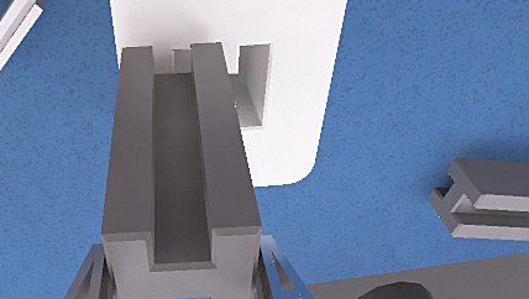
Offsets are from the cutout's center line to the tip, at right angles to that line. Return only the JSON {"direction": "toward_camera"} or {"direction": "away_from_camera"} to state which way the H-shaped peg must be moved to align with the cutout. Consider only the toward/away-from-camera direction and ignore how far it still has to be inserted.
{"direction": "away_from_camera"}
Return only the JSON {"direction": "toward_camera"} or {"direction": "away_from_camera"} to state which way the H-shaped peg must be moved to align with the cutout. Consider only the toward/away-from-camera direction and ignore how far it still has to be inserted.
{"direction": "away_from_camera"}
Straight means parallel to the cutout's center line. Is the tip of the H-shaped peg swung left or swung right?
It's swung right.
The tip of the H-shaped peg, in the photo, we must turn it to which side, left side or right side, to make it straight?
left
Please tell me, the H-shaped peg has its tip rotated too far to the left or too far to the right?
Too far to the right.
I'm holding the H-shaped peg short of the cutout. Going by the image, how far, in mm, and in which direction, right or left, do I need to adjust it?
16.3 mm, right
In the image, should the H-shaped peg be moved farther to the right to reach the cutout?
Yes
